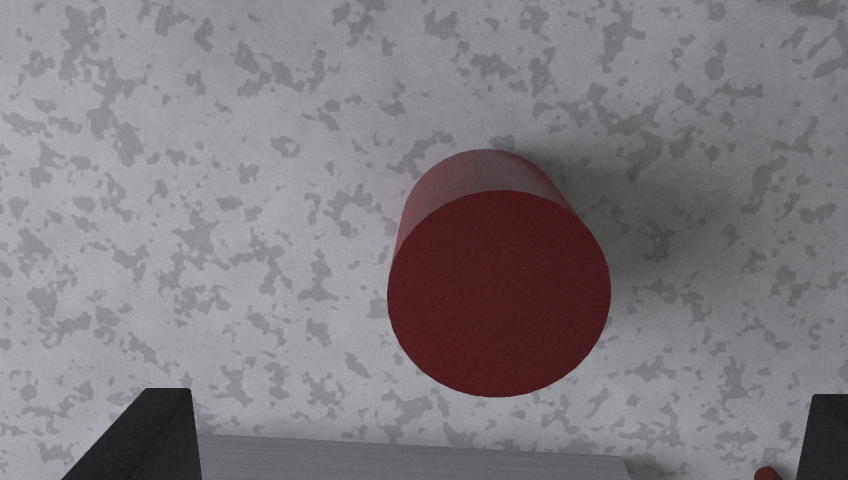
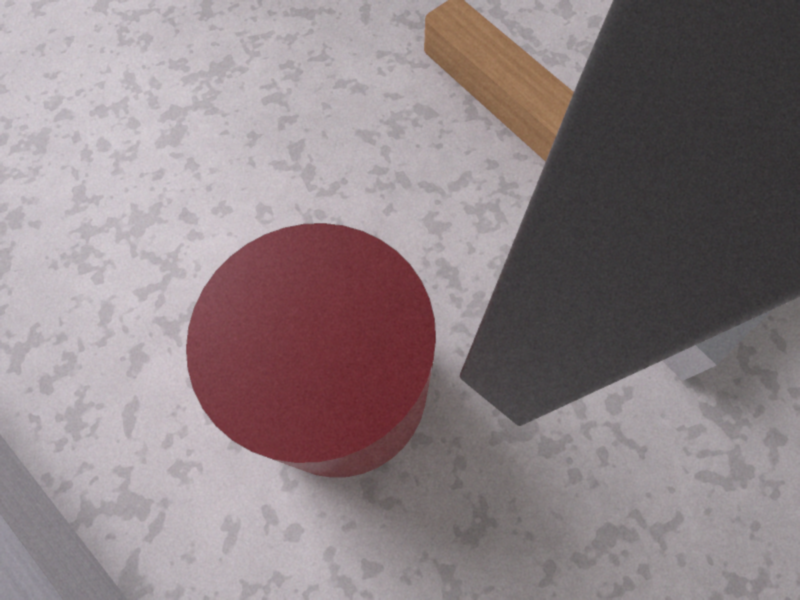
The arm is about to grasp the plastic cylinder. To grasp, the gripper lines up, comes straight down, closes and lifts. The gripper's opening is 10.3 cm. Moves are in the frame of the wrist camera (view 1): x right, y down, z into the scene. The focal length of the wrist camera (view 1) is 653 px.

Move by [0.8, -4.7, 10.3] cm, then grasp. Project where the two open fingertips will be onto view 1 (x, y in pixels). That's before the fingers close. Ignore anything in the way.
[331, 207] and [644, 208]

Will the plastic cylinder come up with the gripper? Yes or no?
Yes
